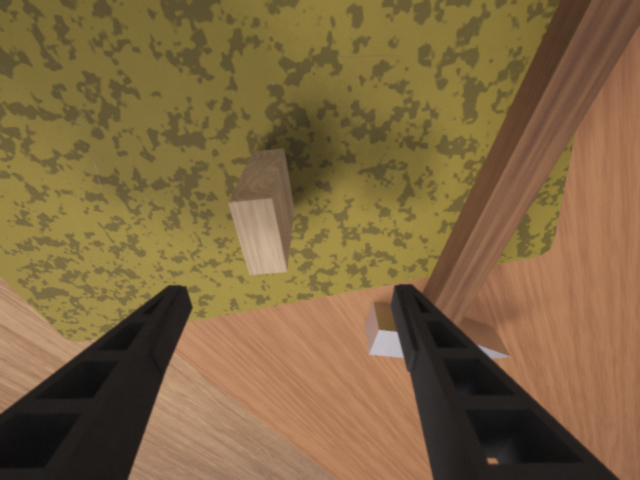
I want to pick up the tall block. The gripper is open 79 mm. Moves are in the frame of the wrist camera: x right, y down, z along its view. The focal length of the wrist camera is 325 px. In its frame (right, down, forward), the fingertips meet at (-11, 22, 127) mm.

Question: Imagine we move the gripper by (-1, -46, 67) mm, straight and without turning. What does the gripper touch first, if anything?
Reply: Nothing

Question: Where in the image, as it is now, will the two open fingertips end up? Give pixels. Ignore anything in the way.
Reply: (233, 200) and (365, 199)

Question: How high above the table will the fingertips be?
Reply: 6 mm

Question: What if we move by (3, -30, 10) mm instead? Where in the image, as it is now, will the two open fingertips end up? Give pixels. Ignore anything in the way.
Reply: (206, 220) and (393, 219)

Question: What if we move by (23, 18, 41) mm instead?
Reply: (265, 317) and (418, 316)

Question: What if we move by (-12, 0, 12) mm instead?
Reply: (173, 291) and (357, 290)

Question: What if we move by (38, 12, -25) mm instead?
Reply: (279, 349) and (529, 347)

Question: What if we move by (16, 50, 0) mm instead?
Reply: (231, 424) and (433, 422)

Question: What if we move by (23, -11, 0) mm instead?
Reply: (248, 267) and (449, 267)

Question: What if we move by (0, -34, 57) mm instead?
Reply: (230, 218) and (369, 217)

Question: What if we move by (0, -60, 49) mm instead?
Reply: (226, 170) and (372, 170)
